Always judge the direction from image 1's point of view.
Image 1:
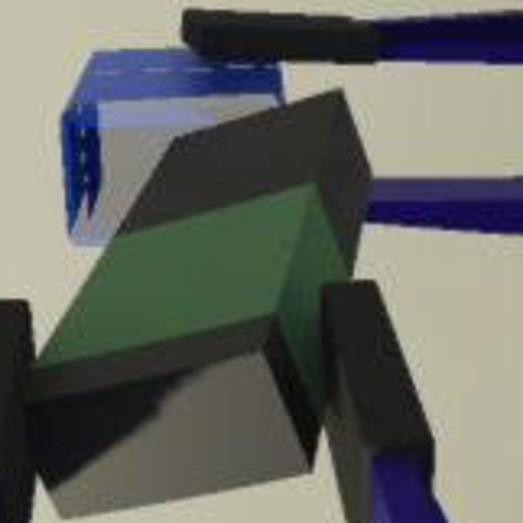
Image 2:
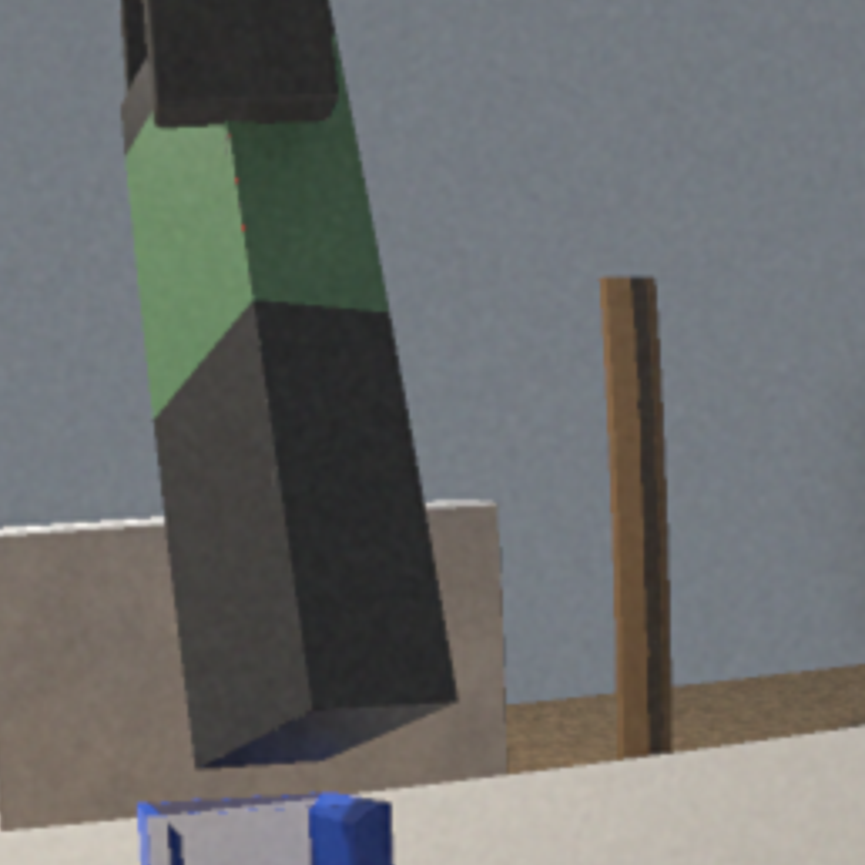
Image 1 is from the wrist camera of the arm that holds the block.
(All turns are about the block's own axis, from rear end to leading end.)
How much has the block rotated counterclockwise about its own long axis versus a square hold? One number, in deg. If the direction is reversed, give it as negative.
18

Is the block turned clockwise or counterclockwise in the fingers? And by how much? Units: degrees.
18 degrees counterclockwise
